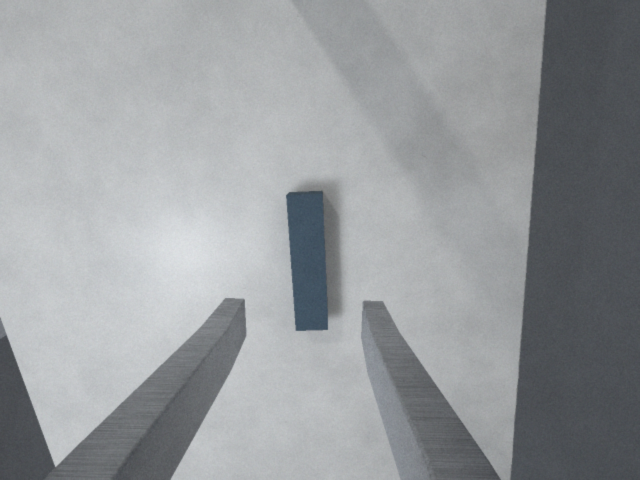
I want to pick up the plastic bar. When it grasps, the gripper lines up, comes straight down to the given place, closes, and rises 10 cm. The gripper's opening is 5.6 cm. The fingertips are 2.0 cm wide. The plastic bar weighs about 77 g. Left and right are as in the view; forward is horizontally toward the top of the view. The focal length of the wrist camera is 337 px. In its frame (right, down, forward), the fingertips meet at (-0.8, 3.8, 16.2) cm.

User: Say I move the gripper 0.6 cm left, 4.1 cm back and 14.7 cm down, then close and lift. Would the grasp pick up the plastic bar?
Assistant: Yes

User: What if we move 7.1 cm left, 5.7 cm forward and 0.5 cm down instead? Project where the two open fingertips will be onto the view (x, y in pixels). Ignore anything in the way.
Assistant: (86, 197) and (207, 199)

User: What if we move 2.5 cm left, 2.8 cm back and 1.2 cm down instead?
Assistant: (208, 353) and (311, 356)
